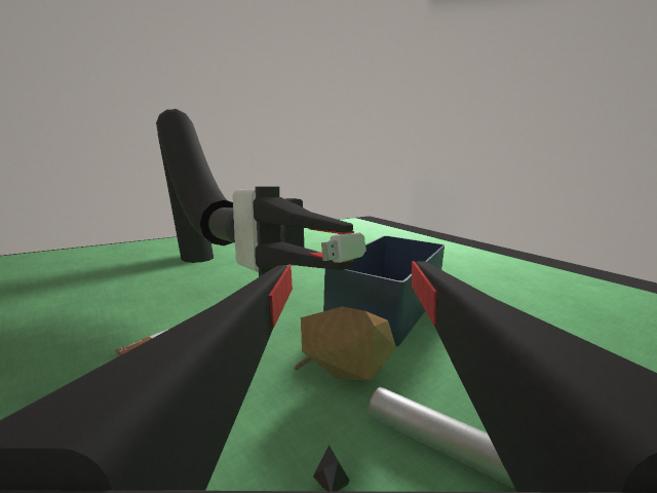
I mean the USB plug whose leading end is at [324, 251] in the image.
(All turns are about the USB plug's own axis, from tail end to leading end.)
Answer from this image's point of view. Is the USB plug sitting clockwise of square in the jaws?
no
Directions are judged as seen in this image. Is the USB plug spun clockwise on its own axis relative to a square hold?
no
